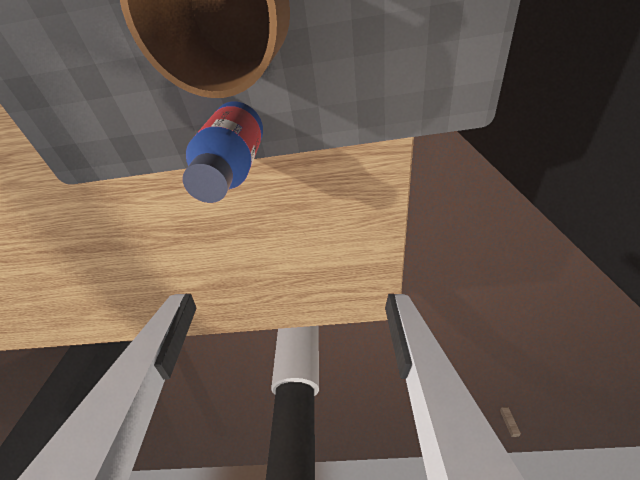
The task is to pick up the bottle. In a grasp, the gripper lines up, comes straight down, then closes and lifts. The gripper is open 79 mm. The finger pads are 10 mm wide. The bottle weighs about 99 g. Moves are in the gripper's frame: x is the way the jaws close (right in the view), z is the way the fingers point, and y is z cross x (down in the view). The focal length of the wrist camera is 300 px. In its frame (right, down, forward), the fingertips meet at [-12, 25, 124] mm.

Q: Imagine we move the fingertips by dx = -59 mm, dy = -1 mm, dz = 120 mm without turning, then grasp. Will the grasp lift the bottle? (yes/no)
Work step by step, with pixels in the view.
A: Open fingertips: [164, 167] and [275, 168]
Their height above the table: 78 mm
Way in: clear.
The fingers overlap it by 29 mm from their tips.
Width at the pads: 39 mm
Once gripped, the pads press on it about 30° from head-on.
Weight: about 99 g
Center of mass: [226, 147], 2 mm horizontally from the middle of where it's gripped
The pads can hold that.
Answer: yes
